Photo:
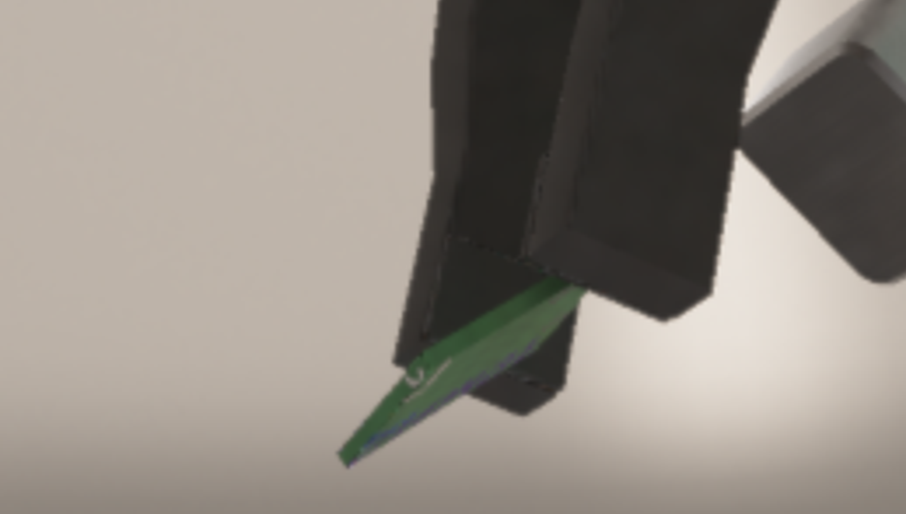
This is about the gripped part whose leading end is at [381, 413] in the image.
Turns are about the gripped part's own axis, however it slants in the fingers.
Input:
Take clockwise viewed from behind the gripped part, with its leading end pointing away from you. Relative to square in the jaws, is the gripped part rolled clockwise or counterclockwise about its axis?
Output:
Clockwise
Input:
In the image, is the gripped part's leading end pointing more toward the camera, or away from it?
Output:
Toward
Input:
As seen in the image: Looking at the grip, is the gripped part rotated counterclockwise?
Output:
Yes
